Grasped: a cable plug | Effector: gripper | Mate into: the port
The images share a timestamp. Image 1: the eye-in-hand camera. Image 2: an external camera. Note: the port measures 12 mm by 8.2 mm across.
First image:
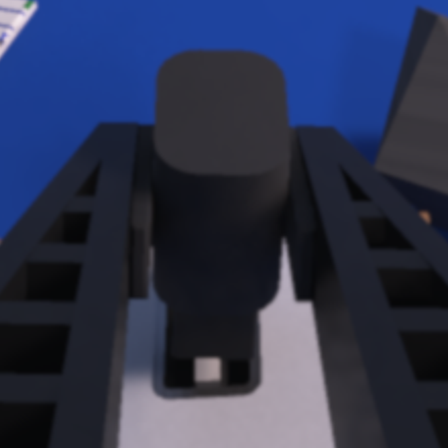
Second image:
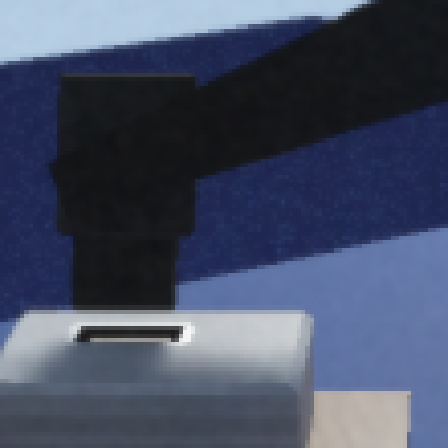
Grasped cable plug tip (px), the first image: (212, 309)
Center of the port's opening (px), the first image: (207, 334)
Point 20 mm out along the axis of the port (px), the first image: (184, 183)
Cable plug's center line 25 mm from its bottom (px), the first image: (221, 115)
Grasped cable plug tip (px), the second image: (124, 308)
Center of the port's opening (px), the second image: (129, 334)
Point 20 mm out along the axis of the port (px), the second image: (127, 156)
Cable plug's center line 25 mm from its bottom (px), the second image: (128, 81)
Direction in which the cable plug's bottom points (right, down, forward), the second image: [-0.01, 0.97, 0.26]
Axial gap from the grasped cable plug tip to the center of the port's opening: 3 mm
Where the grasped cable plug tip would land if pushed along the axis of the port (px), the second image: (125, 332)
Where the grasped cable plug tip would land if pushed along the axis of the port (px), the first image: (215, 328)
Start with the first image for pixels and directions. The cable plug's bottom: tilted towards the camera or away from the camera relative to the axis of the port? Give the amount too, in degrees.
Away, 2°
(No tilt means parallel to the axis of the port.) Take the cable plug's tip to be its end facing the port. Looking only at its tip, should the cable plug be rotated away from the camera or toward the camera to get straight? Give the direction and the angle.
Toward the camera, 2°
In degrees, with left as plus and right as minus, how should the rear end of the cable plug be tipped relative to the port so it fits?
+7°
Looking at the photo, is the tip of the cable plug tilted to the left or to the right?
To the left.
